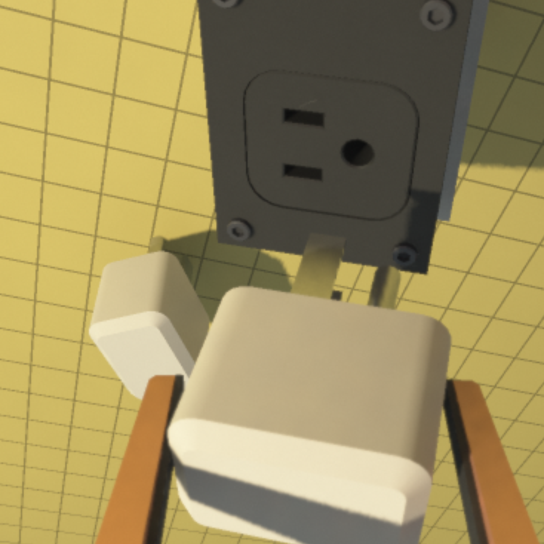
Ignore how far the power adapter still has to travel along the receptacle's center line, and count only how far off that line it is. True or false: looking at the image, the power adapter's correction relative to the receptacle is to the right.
False
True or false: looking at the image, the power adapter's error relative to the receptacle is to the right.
True
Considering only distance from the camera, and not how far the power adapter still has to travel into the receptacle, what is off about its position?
It is too far from the camera
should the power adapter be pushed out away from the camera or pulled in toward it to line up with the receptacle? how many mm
pulled in toward the camera, 3 mm
